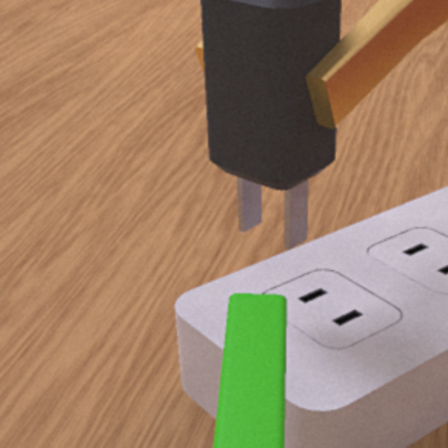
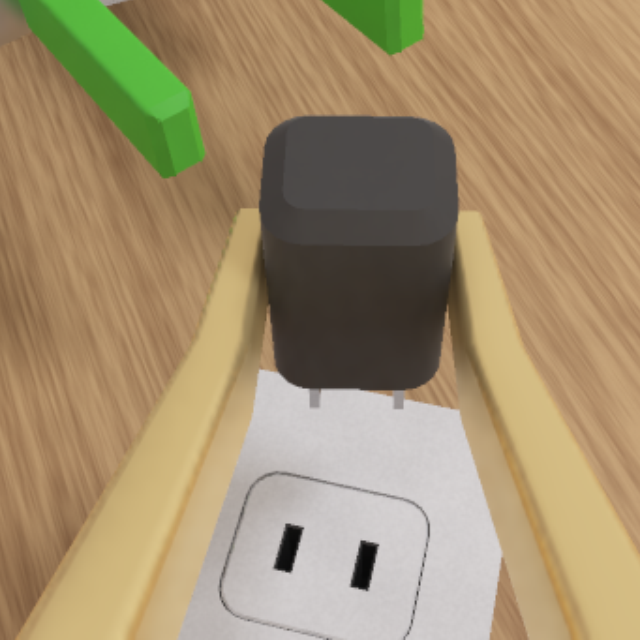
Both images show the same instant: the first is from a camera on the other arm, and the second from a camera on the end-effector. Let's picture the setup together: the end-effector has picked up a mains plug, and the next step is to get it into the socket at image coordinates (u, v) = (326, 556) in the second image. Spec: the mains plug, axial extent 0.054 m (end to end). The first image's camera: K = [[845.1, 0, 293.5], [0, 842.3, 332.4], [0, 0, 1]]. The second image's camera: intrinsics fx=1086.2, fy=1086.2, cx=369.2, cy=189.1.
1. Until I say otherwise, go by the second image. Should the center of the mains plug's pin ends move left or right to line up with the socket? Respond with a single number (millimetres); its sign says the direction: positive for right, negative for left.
-5.1
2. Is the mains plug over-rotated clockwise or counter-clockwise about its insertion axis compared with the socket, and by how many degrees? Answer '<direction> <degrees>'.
counter-clockwise 12
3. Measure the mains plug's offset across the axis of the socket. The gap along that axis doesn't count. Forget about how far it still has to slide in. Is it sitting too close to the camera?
No
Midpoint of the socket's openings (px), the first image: [329, 306]
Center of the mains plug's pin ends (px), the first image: [272, 236]
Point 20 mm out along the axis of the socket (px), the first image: [332, 234]
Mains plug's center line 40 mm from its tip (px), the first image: [271, 51]
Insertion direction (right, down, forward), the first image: [-0.01, 0.82, 0.57]
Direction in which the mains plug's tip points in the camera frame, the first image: [-0.01, 0.82, 0.57]
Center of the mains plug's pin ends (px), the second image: [356, 391]
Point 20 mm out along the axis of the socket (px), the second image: [324, 505]
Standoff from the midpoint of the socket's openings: 24.9 mm
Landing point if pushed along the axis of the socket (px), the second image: [356, 463]
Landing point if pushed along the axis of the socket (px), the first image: [273, 329]
